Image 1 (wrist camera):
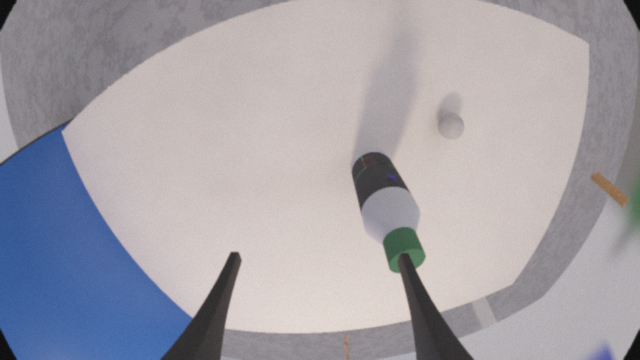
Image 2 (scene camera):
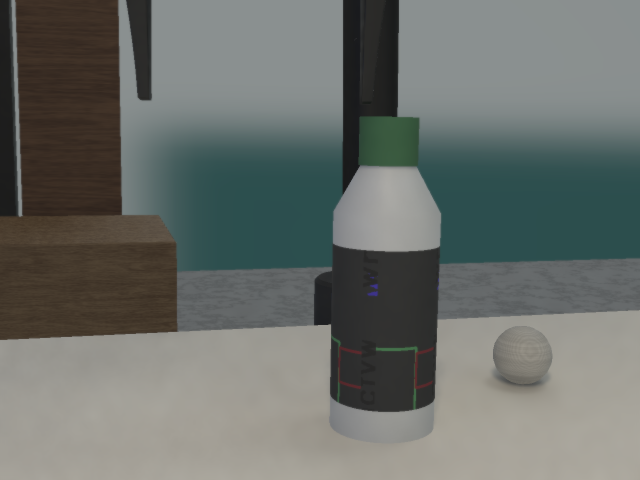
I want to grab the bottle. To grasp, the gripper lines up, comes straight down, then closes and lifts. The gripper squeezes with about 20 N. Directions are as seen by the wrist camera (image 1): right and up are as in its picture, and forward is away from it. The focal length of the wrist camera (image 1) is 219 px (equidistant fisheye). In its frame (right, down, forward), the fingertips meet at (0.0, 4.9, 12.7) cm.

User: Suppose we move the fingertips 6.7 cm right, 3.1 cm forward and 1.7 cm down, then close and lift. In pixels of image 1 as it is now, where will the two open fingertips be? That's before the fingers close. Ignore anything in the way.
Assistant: (341, 265) and (454, 256)

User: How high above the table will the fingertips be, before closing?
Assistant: 13.7 cm

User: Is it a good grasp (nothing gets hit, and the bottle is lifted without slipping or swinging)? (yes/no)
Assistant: no

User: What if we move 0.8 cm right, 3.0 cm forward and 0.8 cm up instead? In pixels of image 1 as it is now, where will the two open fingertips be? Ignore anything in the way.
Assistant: (263, 234) and (395, 234)

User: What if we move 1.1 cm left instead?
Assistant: (225, 254) and (382, 258)

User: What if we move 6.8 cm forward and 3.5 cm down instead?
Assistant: (267, 266) and (371, 267)

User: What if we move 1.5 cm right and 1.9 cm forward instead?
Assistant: (269, 248) and (408, 247)

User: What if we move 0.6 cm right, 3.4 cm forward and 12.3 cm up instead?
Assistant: (265, 86) and (389, 88)

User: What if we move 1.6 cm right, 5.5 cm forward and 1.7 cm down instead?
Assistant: (281, 254) and (393, 253)

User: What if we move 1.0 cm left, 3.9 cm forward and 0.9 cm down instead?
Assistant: (246, 250) and (370, 252)

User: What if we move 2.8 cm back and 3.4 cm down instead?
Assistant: (231, 324) and (406, 326)
